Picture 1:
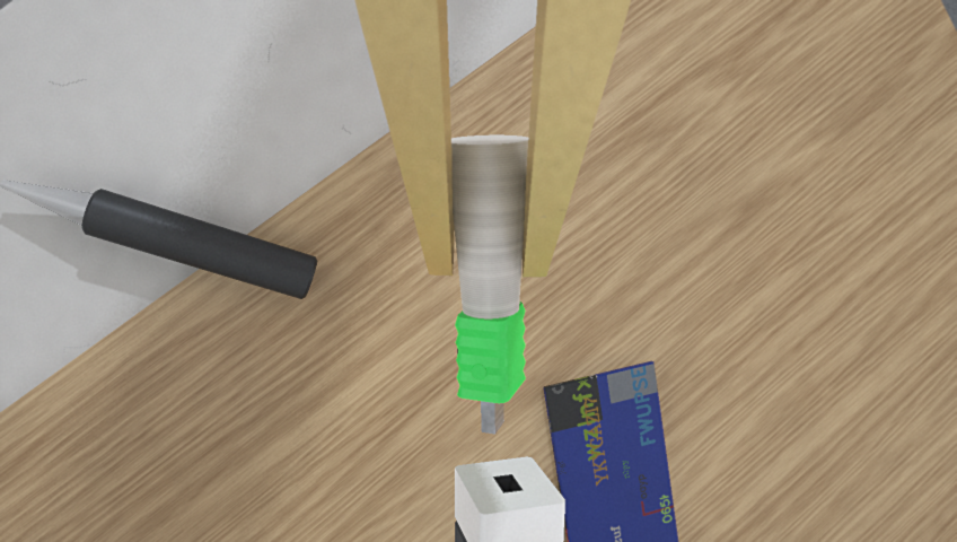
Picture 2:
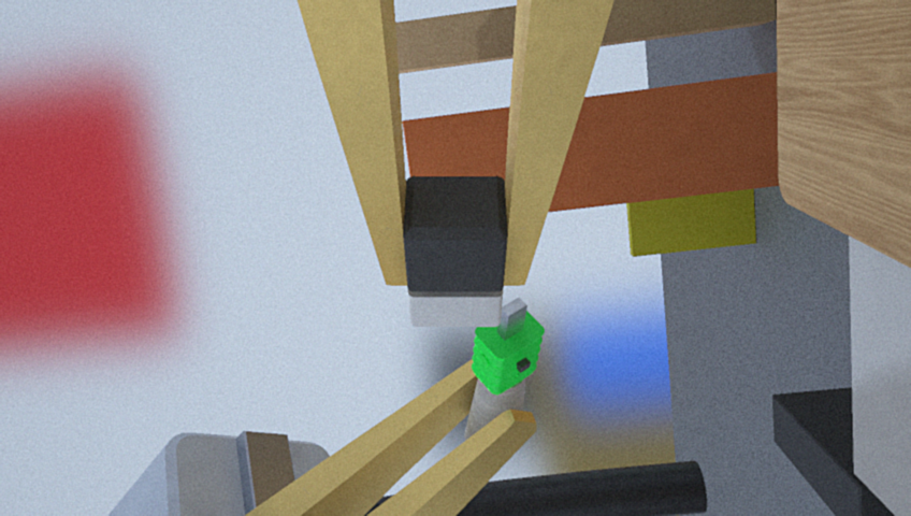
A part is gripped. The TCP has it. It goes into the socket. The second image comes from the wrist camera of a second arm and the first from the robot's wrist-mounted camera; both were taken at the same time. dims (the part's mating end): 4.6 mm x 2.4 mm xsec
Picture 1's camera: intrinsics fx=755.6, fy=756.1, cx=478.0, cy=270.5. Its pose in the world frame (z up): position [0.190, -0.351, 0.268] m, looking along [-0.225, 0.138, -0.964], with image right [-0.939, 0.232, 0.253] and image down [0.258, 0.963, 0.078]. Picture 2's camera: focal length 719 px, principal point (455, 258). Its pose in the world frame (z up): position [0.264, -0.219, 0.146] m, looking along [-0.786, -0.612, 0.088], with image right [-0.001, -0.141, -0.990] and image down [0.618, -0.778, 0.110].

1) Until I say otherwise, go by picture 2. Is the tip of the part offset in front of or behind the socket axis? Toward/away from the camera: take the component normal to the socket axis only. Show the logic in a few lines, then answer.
Picture 2: leading end at (513, 306), socket at (455, 295)
Picture 1: leading end at (492, 427), socket at (507, 483)
Let g be the gap along the axis, d the offset away from picture 2's camera, and s the offset to the right in picture 2
s ≈ 10.6 mm
In picture 2 it looks 2.1 mm out along the axis: 0.59 g - 0.8 d + 0.06 s = 2.1
In picture 1 it looks 9.0 mm out along the axis: 0.88 g + 0.19 d + 0.43 s = 9.0
Solving: g = 4.7 mm, d = 1.6 mm
Answer: behind
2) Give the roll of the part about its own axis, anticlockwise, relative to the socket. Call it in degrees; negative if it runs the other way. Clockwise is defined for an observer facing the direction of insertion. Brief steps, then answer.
Across its leading end, its midline runs from (509, 302) to (518, 310)
Matched to the socket, that would run from (513, 301) to (514, 311)
So it's rolled about 37° clockwise
Answer: -37
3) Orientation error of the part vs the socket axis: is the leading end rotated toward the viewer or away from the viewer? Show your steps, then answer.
Leading end at (513, 306)
30 mm back along its center line: (499, 393)
If it were straight, that would be at (505, 387)
The difference has a component of 6.3 px toward the viewer
At about 4.13 px/mm, that's 6.3 / 4.13 = 1.5 mm
Its rear end leans asin(1.5 / 30) = 3° that way, so its leading end points away from the viewer
Answer: away
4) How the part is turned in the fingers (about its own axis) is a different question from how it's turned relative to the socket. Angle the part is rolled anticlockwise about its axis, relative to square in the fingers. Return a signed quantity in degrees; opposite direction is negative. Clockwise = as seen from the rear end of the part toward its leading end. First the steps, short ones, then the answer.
Across its leading end, its midline runs from (509, 302) to (518, 310)
Square in the fingers, that would run from (511, 301) to (516, 311)
So it's rolled about 20° clockwise
Answer: -20
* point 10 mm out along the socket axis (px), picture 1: (509, 423)
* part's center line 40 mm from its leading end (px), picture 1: (488, 192)
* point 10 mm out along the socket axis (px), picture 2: (455, 326)
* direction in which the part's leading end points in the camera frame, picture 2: [0.04, -0.67, -0.74]
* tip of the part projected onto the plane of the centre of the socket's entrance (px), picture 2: (515, 291)
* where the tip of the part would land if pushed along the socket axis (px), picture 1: (492, 452)
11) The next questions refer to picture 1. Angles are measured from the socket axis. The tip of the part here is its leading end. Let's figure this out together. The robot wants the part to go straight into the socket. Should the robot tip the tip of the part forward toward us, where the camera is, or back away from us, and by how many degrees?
Forward toward us, 3 degrees.
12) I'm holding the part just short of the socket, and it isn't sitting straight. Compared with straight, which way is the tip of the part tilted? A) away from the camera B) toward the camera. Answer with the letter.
A
